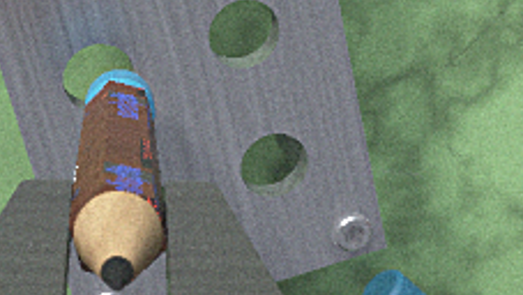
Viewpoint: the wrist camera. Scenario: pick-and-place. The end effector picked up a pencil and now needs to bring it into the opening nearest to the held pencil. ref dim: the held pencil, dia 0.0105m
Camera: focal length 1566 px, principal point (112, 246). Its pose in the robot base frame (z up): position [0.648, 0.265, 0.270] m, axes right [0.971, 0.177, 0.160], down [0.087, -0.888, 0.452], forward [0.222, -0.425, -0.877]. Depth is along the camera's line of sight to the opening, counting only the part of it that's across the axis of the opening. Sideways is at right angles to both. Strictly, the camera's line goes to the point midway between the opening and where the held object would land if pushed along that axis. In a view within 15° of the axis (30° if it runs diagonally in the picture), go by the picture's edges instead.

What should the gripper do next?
Tilt the pencil's back end 4 deg right and 16 deg farther from the camera, pivoting on its leading end. Shift the pencil 1.4 mm left and 1.8 mm closer to the camera. Then guide it straight in.
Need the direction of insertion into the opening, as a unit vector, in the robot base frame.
[0.00, 0.00, -1.00]
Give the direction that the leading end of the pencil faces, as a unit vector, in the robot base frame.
[0.20, -0.19, -0.96]
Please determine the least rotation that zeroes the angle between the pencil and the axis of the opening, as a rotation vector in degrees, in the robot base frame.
[11, 12, 0]
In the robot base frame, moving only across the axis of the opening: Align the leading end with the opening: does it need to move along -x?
yes
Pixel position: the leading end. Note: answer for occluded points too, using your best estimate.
(119, 103)
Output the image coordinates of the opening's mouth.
(99, 78)
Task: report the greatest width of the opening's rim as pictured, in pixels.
73
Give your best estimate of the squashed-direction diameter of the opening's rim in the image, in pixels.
67
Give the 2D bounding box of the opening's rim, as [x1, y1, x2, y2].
[63, 44, 134, 112]
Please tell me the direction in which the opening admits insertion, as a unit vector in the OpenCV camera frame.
[-0.16, -0.45, 0.88]
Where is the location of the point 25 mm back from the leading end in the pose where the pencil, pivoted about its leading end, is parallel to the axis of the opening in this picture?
(149, 169)
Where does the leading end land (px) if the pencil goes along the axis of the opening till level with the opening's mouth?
(111, 84)
